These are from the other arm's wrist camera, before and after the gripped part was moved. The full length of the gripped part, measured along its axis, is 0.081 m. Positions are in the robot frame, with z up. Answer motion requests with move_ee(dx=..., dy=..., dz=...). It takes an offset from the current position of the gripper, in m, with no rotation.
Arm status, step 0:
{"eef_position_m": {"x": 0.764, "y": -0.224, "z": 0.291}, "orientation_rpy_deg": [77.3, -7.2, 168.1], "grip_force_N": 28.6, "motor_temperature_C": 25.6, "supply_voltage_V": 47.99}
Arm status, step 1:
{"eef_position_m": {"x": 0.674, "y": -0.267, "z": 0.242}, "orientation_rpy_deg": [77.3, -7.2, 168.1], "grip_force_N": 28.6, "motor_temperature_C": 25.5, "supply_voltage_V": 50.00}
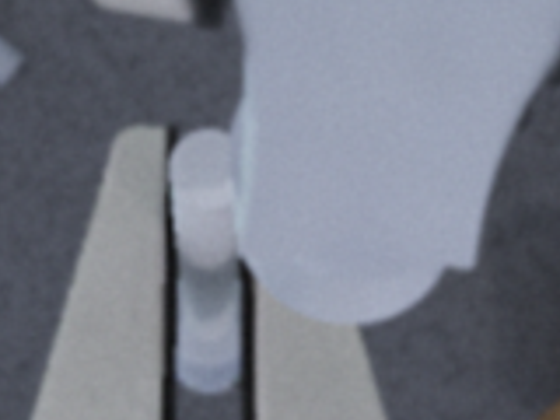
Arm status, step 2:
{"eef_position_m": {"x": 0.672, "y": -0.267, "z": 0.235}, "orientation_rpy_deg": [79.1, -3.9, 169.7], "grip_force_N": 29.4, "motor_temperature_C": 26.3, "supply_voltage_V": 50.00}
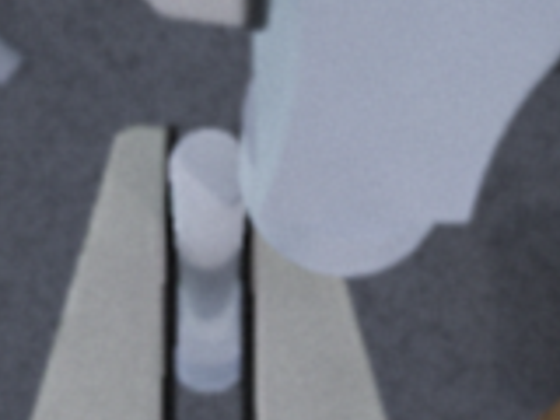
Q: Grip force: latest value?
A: 29.4 N
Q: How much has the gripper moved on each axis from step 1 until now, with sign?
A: {"x": -0.002, "y": 0.000, "z": -0.007}
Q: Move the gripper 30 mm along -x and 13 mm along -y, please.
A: move_ee(dx=-0.030, dy=-0.013, dz=0.000)
